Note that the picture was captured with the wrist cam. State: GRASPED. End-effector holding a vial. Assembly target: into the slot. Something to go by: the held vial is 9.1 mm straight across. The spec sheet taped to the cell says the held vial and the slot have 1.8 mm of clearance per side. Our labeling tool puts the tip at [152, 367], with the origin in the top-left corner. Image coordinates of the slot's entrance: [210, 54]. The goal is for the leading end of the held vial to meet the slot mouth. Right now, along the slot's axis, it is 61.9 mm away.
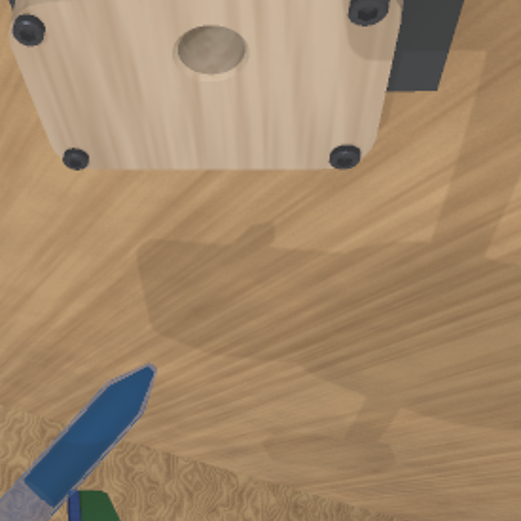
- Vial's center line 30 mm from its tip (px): [47, 483]
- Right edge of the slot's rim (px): [243, 57]
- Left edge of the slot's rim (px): [177, 51]
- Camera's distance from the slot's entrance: 17.5 cm
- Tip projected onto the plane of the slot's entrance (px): [205, 78]
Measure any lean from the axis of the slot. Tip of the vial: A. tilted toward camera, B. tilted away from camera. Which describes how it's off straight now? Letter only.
B
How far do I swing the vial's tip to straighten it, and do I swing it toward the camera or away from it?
4°, toward the camera
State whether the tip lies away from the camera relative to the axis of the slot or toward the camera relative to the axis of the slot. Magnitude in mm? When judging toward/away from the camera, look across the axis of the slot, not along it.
Away, 6.3 mm
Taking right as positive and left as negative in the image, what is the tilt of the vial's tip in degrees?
30°
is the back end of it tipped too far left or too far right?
left
